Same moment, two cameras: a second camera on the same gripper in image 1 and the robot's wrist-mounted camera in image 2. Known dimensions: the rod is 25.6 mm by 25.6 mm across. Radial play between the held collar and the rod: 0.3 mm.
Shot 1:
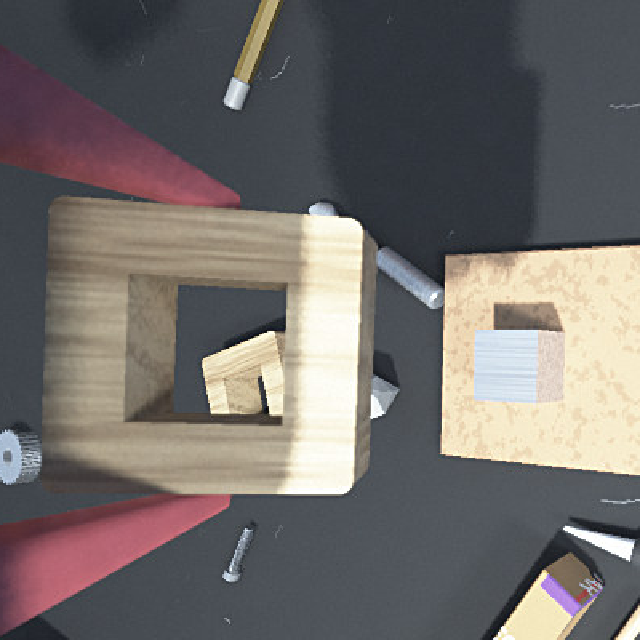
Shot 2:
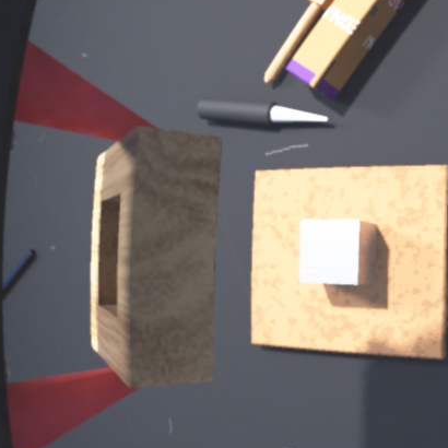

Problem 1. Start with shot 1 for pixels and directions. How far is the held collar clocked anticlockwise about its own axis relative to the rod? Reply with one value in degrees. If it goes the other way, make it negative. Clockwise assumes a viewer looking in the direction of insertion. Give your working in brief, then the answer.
Across its leading end, its midline runs from (239, 474) to (248, 227)
Matched to the rod, that would run from (242, 474) to (246, 227)
So it's rolled about 1° clockwise
So: -1
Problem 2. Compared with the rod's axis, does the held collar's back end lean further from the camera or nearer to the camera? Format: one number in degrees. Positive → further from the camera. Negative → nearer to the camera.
-34
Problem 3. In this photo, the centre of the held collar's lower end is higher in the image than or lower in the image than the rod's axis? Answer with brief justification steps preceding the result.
Leading end at (244, 351), rod at (504, 365)
Gap along the axis ≈ 99.6 mm
Pushed straight on, it lands at (498, 357)
Its miss has a component of 8.5 px toward the top of the picture
Scale that way ≈ 2.82 px/mm
Offset = 8.5 / 2.82 = 3.0 mm
So: higher
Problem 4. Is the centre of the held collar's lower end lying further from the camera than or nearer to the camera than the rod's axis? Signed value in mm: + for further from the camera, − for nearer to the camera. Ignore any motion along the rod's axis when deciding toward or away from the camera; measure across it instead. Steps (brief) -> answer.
Shot 1: leading end at (244, 351), rod at (504, 365)
Shot 2: leading end at (178, 256), rod at (328, 251)
Let g be the gap along the axis, d the offset away from shot 1's camera, and s the offset downward in shot 1
s ≈ -3.0 mm
In shot 1 it looks 53.9 mm out along the axis: 0.52 g + 0.85 d + 0.01 s = 53.9
In shot 2 it looks 37.2 mm out along the axis: 0.4 g - 0.92 d + 0.04 s = 37.2
Solving: g = 99.4 mm, d = 2.6 mm
So: 2.6
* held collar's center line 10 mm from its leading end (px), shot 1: (225, 351)
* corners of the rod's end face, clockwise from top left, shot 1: (475, 329), (537, 329), (535, 403), (473, 400)
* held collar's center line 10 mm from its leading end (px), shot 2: (140, 255)
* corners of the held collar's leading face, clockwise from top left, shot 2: (158, 163), (223, 134), (215, 383), (152, 343)
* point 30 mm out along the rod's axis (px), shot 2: (295, 250)
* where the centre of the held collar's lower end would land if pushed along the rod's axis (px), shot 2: (334, 259)
